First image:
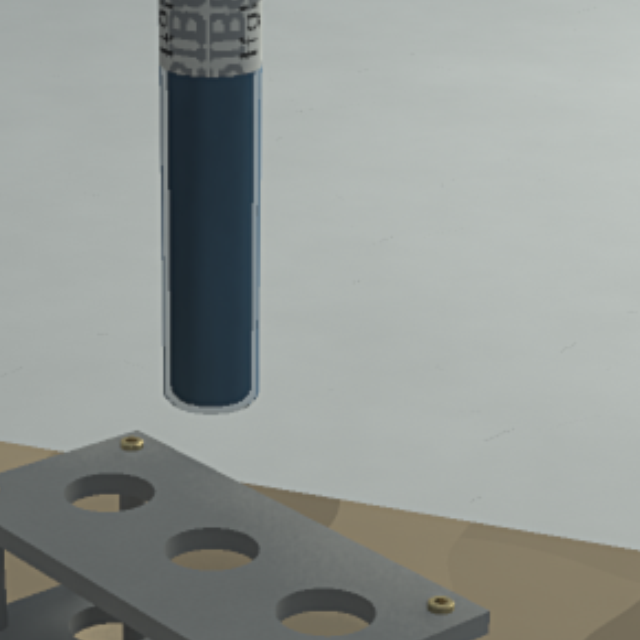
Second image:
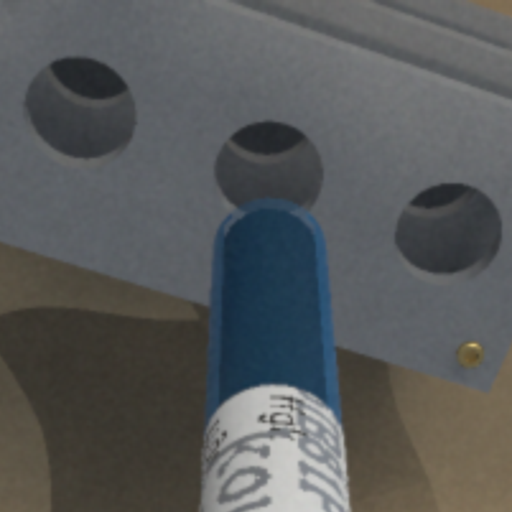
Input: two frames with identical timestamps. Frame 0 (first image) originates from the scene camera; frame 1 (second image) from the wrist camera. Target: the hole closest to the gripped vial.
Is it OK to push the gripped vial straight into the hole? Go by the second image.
Yes. It's lined up and straight, so guide it straight in.
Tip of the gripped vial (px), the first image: (211, 397)
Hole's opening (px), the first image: (211, 548)
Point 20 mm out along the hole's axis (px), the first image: (211, 437)
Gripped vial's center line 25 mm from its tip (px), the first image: (210, 246)
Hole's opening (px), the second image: (268, 175)
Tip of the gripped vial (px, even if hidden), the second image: (269, 250)
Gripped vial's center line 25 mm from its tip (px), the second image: (271, 333)
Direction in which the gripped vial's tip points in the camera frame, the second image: [0.00, -0.61, 0.79]
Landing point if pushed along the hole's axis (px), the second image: (267, 175)
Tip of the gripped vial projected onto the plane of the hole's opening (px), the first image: (211, 548)
